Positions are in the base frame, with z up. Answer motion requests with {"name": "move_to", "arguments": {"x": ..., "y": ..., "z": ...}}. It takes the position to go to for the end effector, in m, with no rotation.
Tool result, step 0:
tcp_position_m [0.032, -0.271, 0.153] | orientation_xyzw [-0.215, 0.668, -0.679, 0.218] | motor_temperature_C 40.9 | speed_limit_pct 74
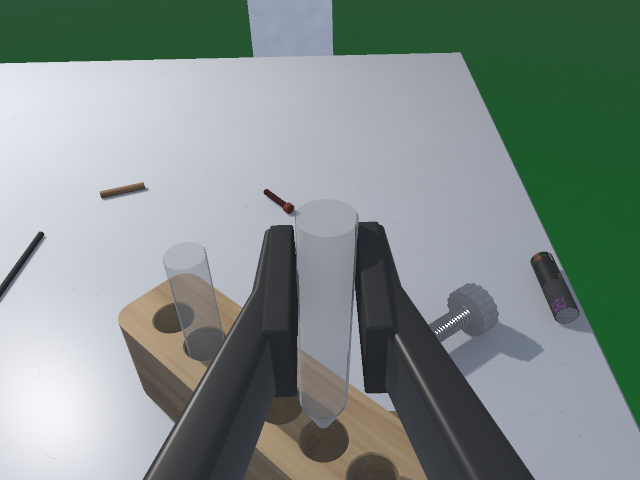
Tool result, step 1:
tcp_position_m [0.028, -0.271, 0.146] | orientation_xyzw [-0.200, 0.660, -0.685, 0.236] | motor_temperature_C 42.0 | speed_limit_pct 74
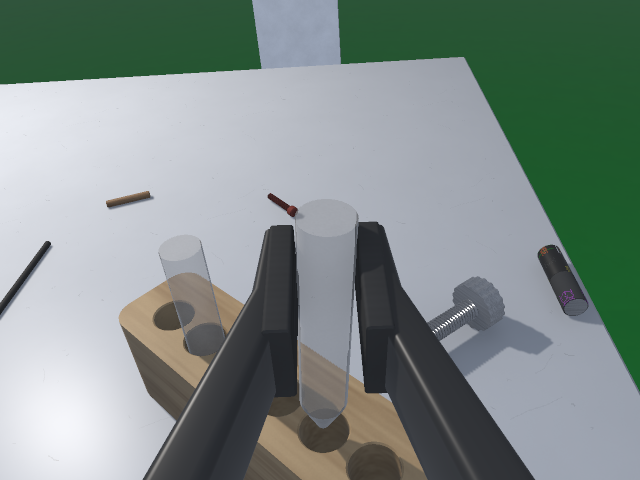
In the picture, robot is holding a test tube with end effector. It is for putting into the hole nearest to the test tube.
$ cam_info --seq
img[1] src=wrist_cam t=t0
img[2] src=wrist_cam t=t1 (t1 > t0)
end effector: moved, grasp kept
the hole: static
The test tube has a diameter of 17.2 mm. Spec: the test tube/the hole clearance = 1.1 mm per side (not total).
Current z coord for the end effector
0.146 m

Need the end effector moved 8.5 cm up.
{"name": "move_to", "arguments": {"x": 0.028, "y": -0.271, "z": 0.231}}
